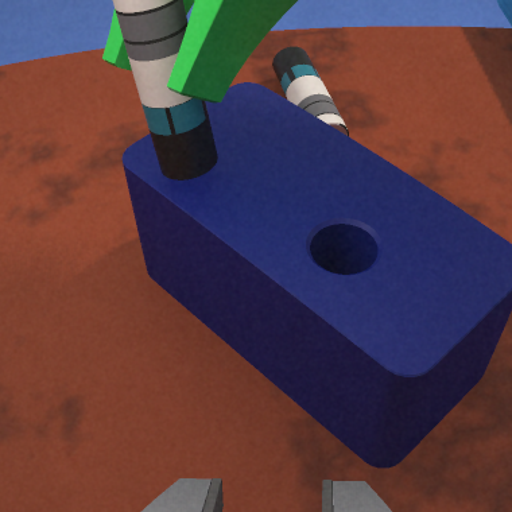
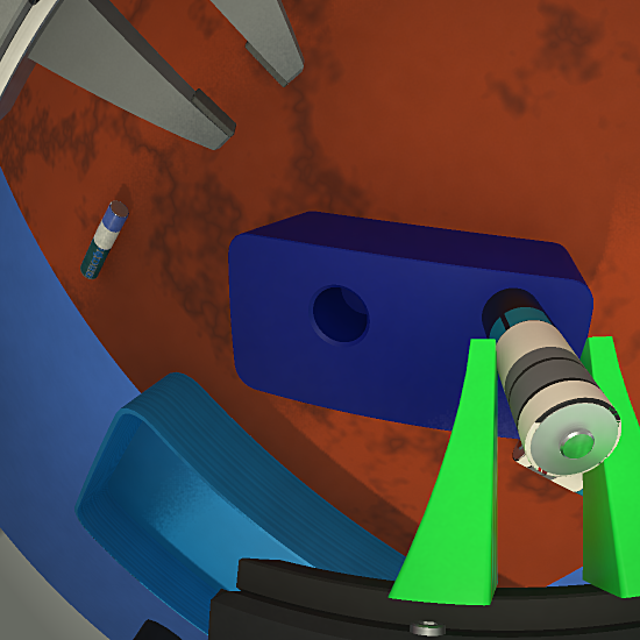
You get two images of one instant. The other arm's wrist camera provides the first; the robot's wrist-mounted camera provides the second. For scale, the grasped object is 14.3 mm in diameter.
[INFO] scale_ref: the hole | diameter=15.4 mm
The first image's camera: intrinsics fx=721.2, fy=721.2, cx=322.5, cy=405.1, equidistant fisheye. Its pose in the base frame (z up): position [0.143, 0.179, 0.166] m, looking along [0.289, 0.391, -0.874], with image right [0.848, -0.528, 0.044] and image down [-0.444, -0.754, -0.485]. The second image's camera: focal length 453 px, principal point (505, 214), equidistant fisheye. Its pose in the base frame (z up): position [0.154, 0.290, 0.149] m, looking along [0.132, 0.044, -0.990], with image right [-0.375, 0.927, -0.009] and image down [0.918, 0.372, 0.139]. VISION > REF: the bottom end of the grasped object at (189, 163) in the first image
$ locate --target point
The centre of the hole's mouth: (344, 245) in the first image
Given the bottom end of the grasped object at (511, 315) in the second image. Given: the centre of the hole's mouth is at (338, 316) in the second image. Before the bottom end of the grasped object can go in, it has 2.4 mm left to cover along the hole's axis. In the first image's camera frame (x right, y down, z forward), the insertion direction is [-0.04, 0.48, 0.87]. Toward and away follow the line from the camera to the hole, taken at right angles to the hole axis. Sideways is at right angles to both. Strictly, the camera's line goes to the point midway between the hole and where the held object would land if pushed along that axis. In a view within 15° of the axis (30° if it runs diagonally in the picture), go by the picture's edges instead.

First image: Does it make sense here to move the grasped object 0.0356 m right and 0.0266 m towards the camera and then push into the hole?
No. Swing the grasped object's rear end 7° right and 7° towards the camera, pivoting on its tip. Then make that move, and guide it straight in.
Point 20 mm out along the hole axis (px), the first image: (351, 180)
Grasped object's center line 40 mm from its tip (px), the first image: (152, 17)
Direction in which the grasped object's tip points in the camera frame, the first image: [0.09, 0.58, 0.81]
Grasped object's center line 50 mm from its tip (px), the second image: (575, 441)
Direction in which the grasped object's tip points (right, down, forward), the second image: [-0.17, -0.15, 0.97]
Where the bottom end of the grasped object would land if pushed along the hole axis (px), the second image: (511, 312)
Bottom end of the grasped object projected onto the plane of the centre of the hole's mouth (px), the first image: (190, 171)
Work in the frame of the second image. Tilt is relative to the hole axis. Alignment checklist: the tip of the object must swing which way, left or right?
right
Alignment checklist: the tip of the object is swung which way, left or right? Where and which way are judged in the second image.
left
